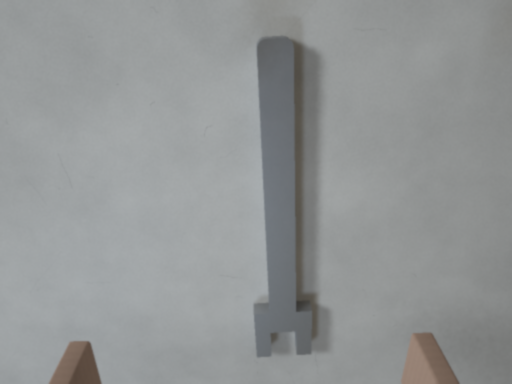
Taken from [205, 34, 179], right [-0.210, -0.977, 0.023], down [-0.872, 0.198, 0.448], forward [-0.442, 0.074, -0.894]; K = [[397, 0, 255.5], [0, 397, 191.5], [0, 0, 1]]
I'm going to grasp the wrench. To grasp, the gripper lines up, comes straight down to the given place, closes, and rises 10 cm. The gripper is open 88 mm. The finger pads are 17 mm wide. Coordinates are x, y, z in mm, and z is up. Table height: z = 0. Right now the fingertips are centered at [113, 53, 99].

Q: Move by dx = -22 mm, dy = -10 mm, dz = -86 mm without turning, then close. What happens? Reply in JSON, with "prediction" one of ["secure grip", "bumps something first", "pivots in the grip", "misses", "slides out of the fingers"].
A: {"prediction": "misses"}

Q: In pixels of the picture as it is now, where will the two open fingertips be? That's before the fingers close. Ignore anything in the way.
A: [190, 248] and [365, 244]

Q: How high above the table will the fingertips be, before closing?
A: 14 mm
